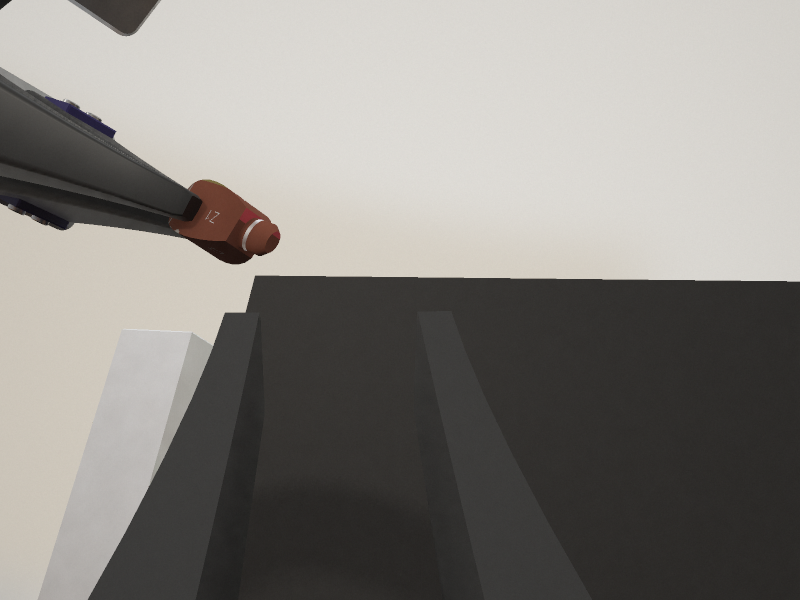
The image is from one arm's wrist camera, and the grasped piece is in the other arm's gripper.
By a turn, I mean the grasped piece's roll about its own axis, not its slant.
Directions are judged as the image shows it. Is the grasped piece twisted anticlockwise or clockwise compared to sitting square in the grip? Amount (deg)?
Clockwise, 5.5°
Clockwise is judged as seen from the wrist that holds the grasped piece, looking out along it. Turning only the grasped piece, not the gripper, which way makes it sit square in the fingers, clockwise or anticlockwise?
Clockwise
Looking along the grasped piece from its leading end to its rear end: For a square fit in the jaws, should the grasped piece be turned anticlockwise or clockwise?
Anticlockwise
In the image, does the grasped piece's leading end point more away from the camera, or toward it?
Toward
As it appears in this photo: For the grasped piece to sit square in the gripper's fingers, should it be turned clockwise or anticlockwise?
Anticlockwise
